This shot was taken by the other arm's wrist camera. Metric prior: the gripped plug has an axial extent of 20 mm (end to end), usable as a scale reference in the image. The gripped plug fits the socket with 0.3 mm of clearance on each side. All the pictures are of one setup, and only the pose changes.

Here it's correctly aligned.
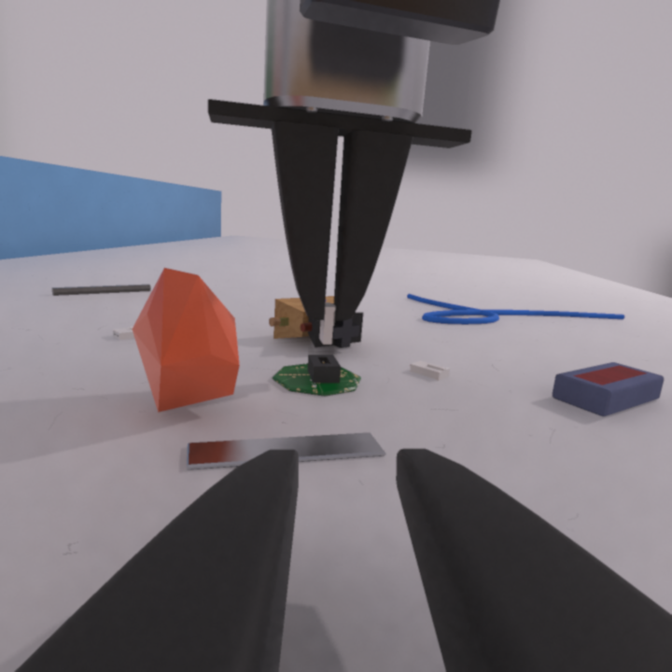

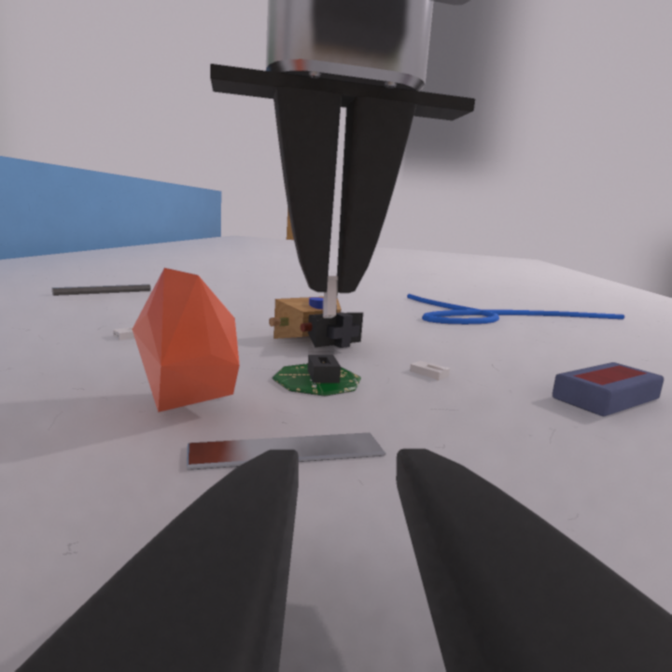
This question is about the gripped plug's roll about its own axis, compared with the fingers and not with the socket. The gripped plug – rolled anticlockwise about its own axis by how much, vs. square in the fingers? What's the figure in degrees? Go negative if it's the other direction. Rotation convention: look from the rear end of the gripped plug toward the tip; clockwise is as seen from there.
0.1
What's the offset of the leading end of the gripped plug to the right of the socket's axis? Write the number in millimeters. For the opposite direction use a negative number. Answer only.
1.3
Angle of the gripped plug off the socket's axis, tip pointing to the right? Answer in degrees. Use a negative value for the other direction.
3.1
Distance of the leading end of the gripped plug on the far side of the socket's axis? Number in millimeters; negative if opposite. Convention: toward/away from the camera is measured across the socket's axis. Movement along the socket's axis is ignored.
-4.0
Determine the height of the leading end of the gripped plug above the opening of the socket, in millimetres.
24.8

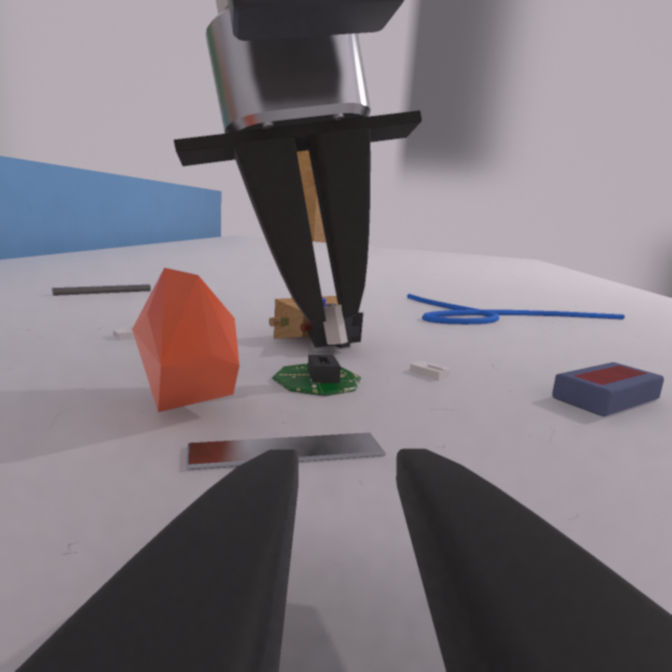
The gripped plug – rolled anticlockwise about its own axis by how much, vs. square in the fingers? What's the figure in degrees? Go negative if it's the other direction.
31.0
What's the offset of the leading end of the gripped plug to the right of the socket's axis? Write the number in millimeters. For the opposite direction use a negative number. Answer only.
6.4
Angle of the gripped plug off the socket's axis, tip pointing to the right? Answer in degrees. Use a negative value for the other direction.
14.4
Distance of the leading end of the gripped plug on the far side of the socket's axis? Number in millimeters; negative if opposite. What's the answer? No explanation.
-0.9
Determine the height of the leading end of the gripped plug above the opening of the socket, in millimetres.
10.0

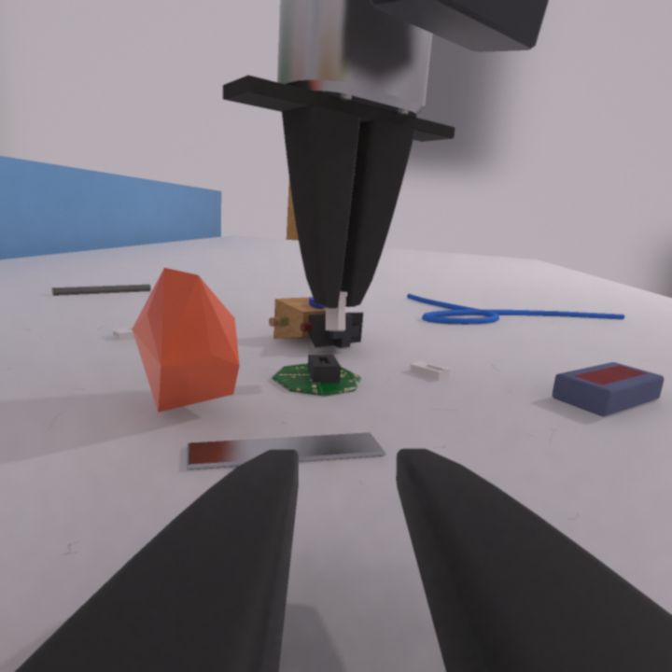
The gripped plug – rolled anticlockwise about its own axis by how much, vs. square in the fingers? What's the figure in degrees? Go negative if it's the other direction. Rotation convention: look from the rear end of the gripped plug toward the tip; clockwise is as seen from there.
1.2
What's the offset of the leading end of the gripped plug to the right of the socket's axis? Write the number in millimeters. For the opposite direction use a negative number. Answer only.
4.7
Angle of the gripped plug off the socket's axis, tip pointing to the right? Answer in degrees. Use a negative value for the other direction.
3.0
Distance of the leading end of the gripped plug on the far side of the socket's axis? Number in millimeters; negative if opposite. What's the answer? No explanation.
0.3
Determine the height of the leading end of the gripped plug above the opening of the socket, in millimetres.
16.6

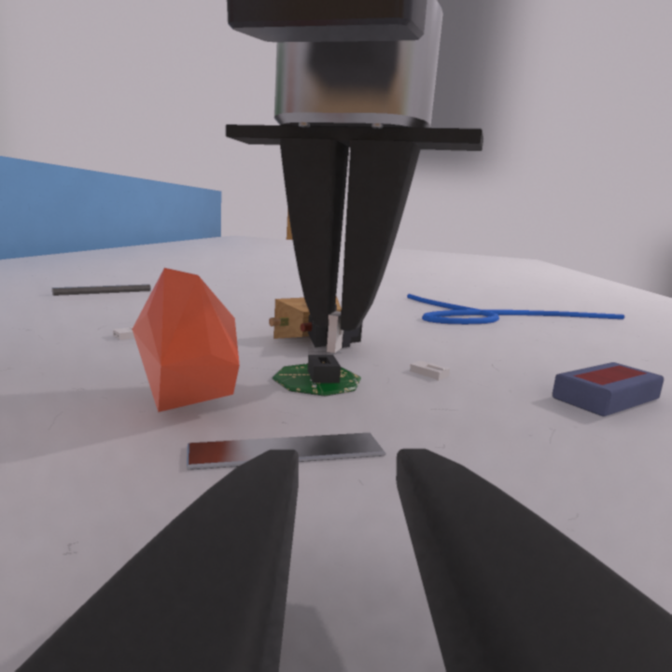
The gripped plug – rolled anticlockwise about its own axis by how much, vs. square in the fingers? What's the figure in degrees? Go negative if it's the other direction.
0.0
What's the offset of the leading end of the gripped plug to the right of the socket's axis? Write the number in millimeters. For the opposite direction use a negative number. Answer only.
4.9
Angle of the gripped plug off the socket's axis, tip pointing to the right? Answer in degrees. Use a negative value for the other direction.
-0.3
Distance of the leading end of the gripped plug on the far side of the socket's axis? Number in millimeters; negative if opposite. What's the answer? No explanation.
0.9
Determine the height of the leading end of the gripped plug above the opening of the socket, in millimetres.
5.7
